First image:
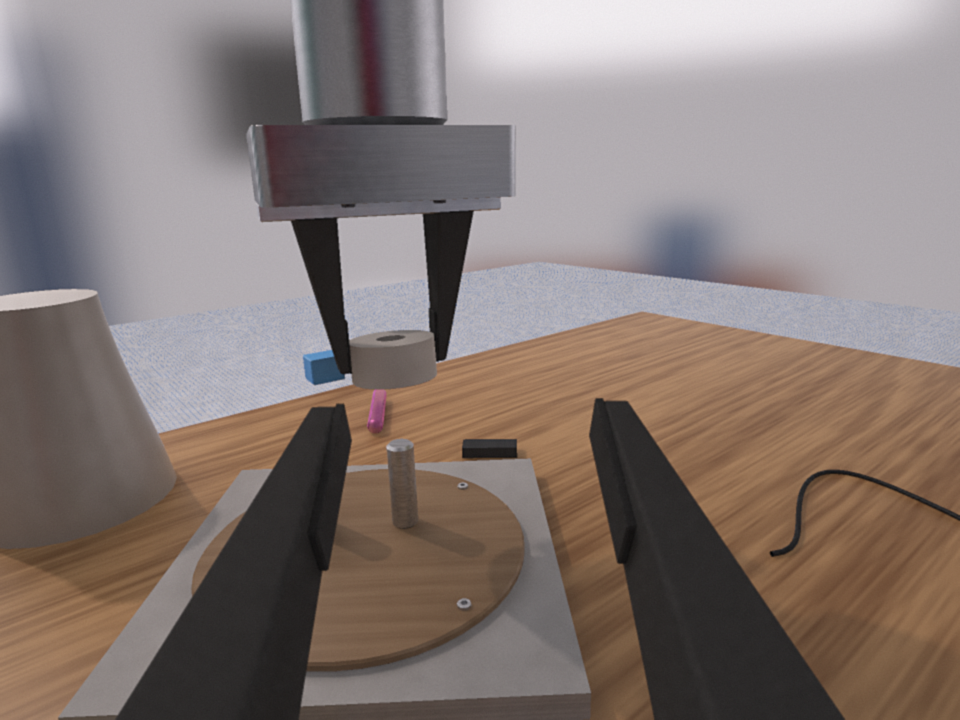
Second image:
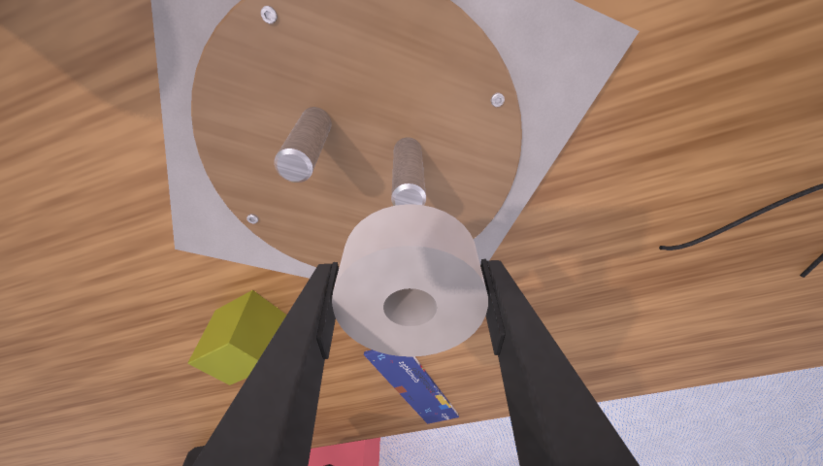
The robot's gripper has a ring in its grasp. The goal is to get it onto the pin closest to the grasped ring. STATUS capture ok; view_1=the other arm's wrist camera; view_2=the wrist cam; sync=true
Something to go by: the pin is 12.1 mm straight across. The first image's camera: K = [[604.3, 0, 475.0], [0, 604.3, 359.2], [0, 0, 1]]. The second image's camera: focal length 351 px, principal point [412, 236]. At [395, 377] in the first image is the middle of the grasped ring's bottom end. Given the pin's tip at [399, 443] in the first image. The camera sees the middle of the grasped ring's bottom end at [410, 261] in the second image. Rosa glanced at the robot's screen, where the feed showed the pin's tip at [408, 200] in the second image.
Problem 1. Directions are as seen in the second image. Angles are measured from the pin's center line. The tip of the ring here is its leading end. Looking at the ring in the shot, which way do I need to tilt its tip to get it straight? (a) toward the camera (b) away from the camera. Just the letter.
a

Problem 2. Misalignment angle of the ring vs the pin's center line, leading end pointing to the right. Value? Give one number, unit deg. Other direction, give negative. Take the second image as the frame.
1

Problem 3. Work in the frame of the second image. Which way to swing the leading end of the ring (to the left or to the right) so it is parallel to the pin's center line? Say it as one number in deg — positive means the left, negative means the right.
1
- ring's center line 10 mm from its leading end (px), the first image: [392, 355]
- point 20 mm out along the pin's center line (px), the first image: [396, 401]
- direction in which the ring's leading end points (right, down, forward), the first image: [0.07, 0.97, 0.23]
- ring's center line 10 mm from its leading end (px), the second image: [410, 286]
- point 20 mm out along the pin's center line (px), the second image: [409, 237]
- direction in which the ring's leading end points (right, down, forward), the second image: [0.00, -0.57, 0.82]
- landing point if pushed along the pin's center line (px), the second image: [409, 200]
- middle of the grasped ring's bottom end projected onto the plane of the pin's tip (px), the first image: [399, 442]

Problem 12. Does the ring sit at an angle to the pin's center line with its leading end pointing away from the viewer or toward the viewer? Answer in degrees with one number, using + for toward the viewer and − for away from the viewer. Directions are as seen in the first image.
4

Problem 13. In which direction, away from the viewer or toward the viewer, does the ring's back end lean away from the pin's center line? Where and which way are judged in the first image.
away

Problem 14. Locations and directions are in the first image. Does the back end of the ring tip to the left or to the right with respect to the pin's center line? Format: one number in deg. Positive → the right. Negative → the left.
-2

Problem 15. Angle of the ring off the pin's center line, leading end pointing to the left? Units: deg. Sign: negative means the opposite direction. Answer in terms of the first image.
-2
